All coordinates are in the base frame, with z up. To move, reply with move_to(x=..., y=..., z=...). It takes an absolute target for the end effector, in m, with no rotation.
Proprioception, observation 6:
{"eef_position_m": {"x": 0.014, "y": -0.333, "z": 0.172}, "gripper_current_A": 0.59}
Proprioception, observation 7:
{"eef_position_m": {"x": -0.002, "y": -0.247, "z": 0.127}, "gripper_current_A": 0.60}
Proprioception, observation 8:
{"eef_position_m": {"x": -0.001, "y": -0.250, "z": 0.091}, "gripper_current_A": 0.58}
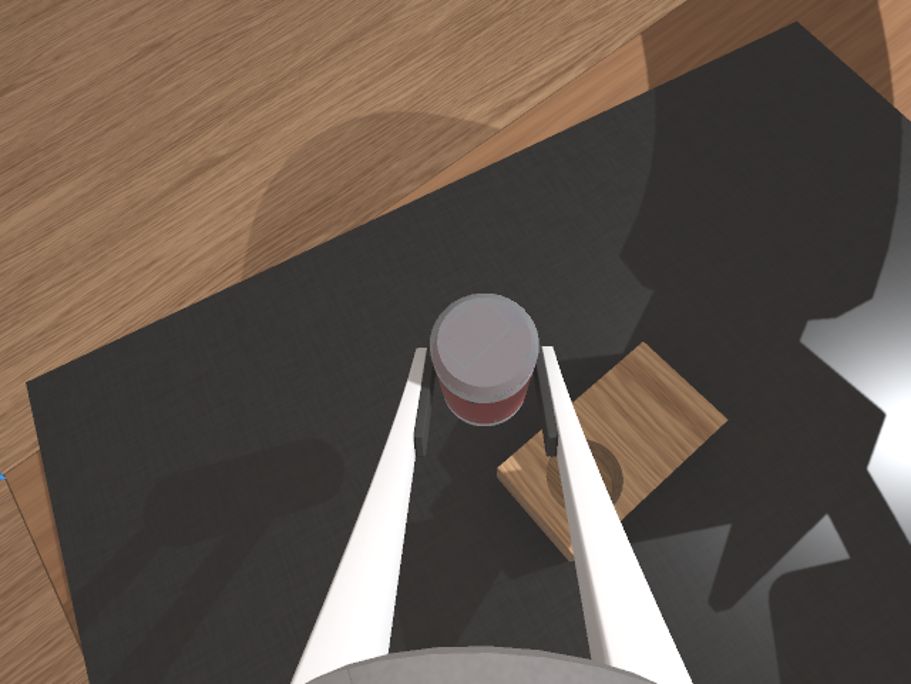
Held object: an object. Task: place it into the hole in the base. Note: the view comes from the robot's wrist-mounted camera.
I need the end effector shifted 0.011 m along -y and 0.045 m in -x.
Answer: move_to(x=-0.046, y=-0.261, z=0.091)
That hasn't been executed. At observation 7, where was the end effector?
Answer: {"x": -0.002, "y": -0.247, "z": 0.127}
